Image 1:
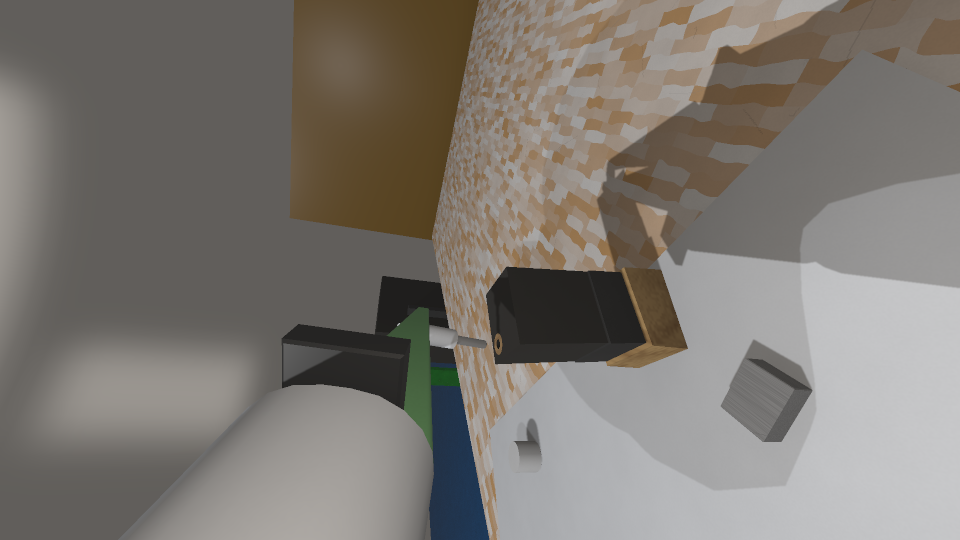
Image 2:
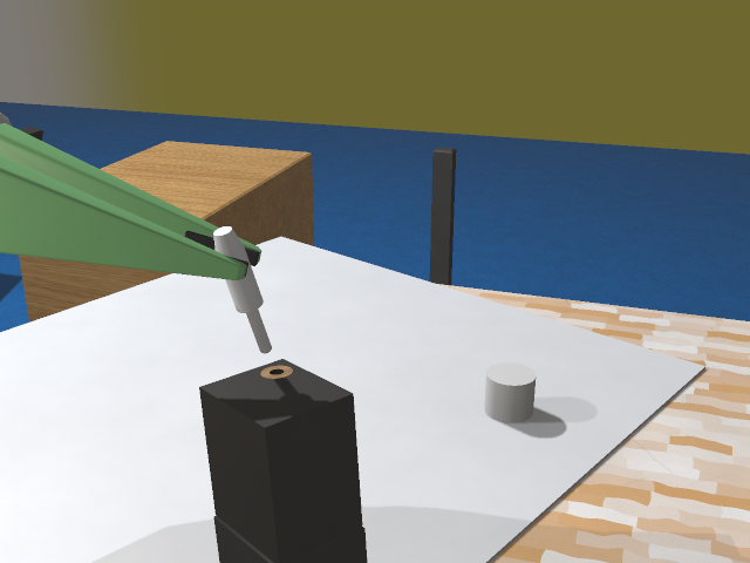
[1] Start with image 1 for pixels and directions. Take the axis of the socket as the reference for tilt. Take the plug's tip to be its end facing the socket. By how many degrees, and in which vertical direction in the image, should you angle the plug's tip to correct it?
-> 8.7° up

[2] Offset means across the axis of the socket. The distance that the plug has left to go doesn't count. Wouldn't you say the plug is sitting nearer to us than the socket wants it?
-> Yes

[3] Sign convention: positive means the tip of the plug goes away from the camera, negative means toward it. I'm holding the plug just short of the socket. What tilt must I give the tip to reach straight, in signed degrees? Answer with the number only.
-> -14.3

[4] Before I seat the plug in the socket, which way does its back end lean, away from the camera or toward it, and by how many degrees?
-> Toward the camera, by 14.3 degrees.
